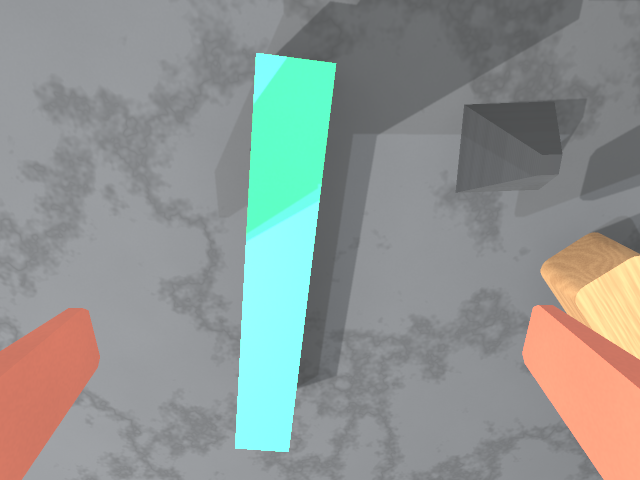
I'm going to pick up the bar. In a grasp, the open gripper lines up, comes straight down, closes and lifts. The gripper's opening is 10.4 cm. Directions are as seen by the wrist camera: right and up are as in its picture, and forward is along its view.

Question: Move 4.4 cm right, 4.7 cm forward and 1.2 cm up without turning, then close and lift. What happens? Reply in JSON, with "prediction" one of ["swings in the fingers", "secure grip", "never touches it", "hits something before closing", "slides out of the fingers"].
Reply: {"prediction": "hits something before closing"}

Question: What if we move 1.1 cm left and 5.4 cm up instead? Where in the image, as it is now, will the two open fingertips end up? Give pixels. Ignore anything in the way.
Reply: [49, 106] and [483, 107]

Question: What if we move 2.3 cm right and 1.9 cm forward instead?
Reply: [211, 318] and [571, 315]

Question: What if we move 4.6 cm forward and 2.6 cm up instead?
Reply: [168, 228] and [460, 227]

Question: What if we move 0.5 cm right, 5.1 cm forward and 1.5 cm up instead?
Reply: [187, 260] and [467, 259]

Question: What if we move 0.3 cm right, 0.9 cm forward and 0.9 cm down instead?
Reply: [125, 359] and [519, 355]

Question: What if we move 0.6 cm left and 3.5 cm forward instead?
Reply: [138, 308] and [452, 305]

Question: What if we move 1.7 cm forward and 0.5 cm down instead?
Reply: [128, 338] and [496, 335]
